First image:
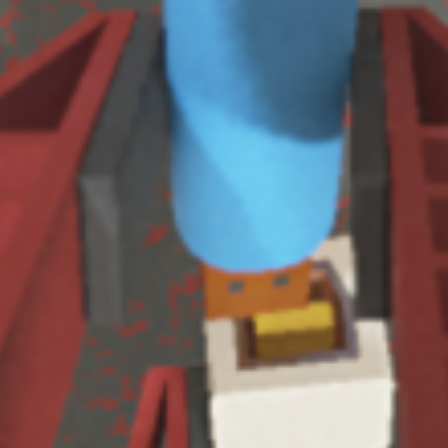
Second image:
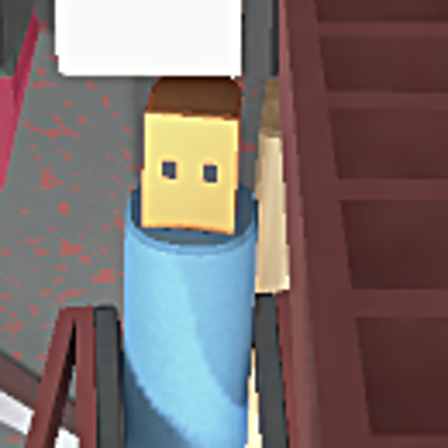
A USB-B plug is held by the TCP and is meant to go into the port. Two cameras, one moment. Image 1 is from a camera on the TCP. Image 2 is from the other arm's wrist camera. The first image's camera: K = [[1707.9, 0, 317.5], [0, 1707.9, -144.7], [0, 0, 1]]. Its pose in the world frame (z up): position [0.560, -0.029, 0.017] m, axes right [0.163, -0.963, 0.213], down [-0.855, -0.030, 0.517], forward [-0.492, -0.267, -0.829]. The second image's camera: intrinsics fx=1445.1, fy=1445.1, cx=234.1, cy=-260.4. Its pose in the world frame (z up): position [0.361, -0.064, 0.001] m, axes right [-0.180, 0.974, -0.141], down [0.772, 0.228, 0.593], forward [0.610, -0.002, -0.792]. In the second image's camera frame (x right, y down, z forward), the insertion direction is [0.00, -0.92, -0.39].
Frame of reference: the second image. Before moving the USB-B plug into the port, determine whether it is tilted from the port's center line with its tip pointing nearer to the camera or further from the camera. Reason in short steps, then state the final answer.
Tip at (196, 91)
30 mm back along its center line: (187, 366)
If it were straight, that would be at (199, 351)
The difference has a component of 15.5 px nearer to the camera
At about 8.22 px/mm, that's 15.5 / 8.22 = 1.9 mm
Its tail end leans asin(1.9 / 30) = 4° that way, so its tip points further from the camera
So: Further

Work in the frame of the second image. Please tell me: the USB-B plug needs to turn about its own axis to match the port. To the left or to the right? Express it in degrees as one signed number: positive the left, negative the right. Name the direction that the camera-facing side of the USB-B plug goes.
-3

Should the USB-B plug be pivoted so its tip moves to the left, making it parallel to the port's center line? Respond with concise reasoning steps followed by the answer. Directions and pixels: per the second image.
Tip at (196, 91)
30 mm back along its center line: (187, 366)
If it were straight, that would be at (199, 351)
The difference has a component of 13.0 px to the left
At about 10.55 px/mm, that's 13.0 / 10.55 = 1.2 mm
Its tail end leans asin(1.2 / 30) = 2° that way, so its tip points to the right
So: Yes
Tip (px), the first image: (250, 274)
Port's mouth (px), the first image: (293, 313)
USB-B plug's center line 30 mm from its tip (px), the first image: (257, 69)
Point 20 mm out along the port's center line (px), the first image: (291, 180)
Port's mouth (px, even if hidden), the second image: (155, 29)
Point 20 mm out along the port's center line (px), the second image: (160, 214)
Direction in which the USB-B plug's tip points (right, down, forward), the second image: [0.04, -0.95, -0.32]
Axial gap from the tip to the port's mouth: 6.5 mm
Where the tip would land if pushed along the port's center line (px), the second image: (195, 28)
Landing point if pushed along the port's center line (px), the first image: (252, 314)

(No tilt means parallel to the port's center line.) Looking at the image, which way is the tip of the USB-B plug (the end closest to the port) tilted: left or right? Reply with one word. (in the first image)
left
